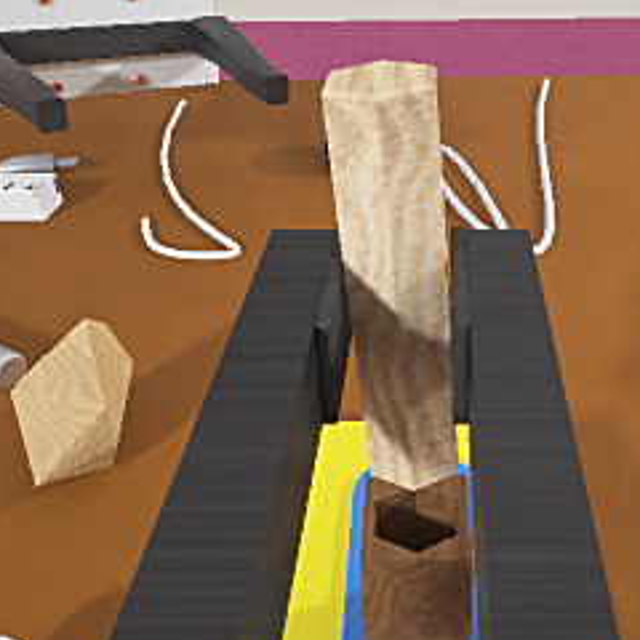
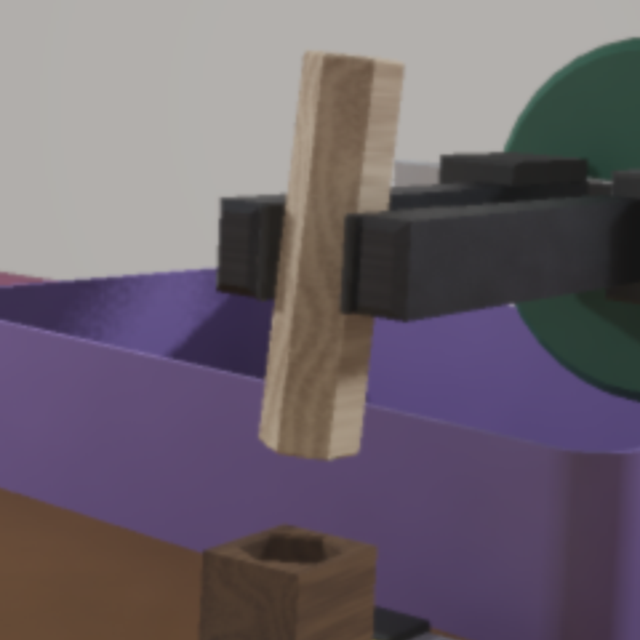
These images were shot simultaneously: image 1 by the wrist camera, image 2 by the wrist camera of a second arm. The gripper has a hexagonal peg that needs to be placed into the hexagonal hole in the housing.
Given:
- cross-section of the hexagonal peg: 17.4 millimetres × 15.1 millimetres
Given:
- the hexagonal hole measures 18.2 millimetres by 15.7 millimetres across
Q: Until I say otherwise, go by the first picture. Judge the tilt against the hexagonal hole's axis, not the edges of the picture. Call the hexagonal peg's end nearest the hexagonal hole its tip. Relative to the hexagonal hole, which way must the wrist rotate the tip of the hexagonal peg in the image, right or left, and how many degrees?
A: Left, 3 degrees

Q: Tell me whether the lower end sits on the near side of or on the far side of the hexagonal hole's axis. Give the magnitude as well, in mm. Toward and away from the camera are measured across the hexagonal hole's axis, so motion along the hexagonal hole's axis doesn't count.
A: 3.6 mm to the near side

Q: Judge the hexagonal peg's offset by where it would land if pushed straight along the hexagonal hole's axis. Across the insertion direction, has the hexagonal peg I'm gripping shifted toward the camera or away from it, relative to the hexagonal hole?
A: It has shifted toward the camera.

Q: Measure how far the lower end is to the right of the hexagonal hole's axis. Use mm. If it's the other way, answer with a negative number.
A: 0.1

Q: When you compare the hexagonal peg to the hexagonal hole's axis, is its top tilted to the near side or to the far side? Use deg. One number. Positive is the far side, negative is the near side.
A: -1

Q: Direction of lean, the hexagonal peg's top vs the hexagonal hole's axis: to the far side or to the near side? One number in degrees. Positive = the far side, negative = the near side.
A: -1
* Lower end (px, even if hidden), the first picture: [415, 458]
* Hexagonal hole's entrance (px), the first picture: [416, 514]
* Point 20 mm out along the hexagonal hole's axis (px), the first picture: [414, 429]
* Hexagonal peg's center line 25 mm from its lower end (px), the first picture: [404, 339]
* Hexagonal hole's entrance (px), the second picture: [291, 548]
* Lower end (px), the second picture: [308, 448]
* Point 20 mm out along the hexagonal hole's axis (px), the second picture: [297, 431]
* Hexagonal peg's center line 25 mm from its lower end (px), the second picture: [325, 303]
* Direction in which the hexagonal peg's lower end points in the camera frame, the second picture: [-0.12, 0.99, 0.05]
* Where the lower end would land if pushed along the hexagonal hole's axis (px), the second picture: [303, 543]
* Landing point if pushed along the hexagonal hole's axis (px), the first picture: [416, 528]

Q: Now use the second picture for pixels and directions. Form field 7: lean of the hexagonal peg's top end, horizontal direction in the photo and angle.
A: Right, 4°

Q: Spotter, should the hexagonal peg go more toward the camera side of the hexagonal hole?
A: Yes

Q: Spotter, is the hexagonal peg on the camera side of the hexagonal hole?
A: No
